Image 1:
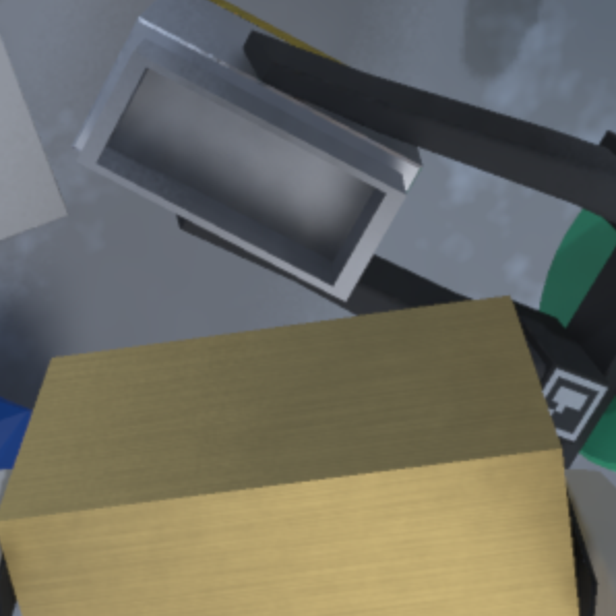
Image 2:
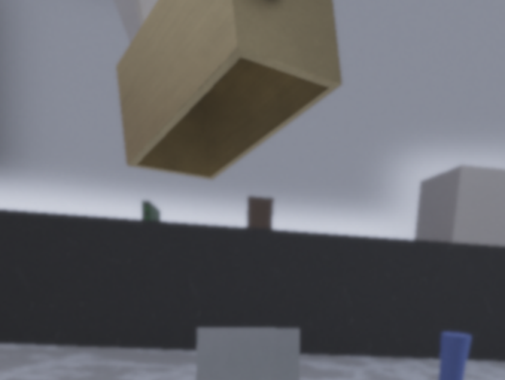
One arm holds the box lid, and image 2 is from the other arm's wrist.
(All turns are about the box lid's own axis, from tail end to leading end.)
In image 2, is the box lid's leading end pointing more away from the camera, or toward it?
toward
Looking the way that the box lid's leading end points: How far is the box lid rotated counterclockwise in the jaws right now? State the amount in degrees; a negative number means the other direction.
9.0
